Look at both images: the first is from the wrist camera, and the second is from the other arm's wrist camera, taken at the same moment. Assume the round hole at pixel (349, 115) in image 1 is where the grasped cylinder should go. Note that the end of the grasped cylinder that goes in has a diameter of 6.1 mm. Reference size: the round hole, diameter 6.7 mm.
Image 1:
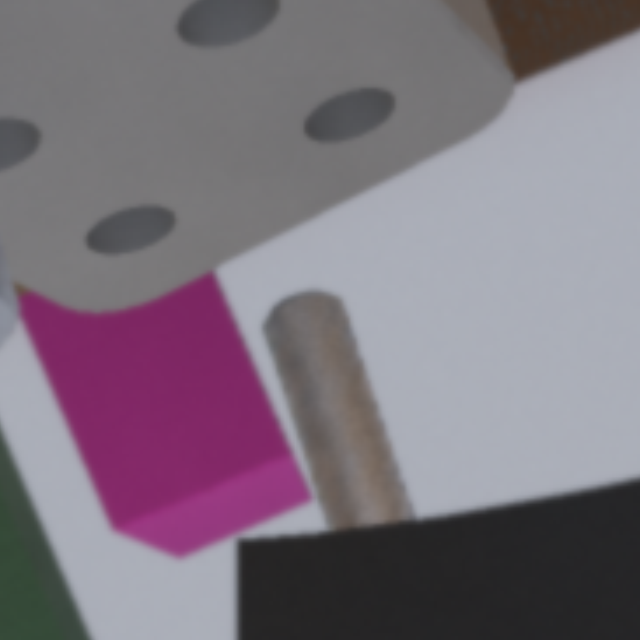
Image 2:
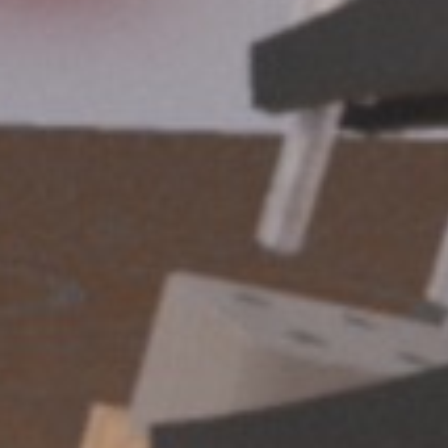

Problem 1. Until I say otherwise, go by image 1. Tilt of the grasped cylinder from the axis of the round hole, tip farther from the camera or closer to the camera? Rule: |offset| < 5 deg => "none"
none
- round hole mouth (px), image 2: (308,339)

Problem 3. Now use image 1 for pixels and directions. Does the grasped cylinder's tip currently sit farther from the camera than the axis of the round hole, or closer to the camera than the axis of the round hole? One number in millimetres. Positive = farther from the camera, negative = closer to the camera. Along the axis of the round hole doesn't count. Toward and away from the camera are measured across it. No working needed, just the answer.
+6.4

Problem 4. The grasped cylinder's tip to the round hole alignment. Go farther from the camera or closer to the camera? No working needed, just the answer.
closer
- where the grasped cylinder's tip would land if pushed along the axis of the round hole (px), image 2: (257,314)
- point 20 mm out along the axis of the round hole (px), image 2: (351,199)
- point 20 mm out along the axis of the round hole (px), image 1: (438,371)
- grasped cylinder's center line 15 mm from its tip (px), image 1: (363,497)
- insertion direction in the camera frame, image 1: [-0.30, -0.90, 0.30]

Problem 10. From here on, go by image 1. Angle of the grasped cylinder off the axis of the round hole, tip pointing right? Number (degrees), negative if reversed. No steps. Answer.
0

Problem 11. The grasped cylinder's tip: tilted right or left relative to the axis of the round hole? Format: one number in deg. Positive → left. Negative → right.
0
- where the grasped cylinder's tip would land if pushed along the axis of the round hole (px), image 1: (261,190)
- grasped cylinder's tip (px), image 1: (299,305)
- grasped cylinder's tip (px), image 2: (276,250)
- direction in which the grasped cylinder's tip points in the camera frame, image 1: [-0.30, -0.90, 0.30]
